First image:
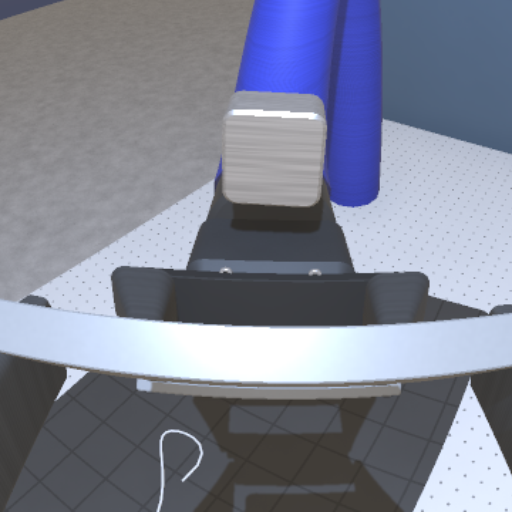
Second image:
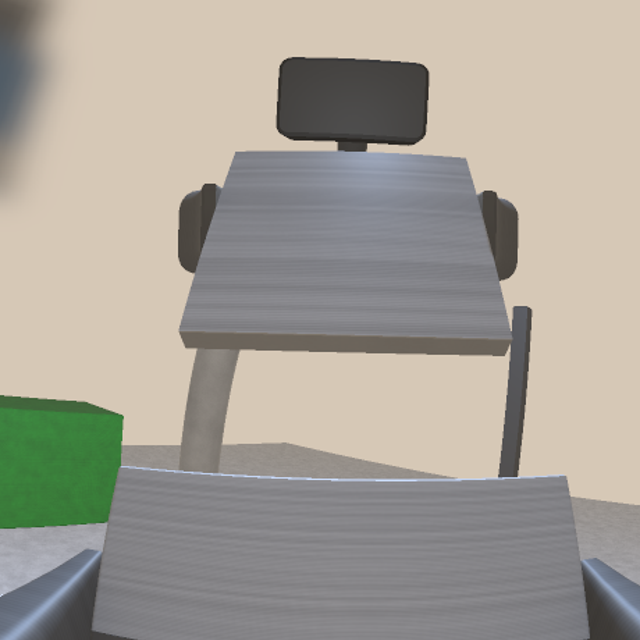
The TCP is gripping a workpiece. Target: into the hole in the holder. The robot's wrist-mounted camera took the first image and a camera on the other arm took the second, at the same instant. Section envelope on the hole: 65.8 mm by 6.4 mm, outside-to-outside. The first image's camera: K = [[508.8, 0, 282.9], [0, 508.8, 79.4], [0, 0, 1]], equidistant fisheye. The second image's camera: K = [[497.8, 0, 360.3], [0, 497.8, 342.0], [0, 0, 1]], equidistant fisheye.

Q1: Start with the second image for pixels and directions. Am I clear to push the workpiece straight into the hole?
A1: Yes. It's lined up and straight, so slide it straight in.
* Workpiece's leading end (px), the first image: (269, 374)
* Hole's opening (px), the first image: (268, 376)
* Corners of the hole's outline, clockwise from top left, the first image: (149, 358), (389, 362), (390, 384), (147, 380)
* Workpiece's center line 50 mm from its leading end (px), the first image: (268, 362)
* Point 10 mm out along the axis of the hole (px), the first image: (269, 375)
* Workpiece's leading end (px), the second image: (345, 344)
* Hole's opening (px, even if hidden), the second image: (342, 492)
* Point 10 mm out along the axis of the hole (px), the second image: (343, 436)
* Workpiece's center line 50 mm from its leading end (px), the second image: (349, 188)
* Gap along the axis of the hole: 30 mm
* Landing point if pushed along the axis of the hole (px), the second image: (342, 492)
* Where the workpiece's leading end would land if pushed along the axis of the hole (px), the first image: (269, 377)
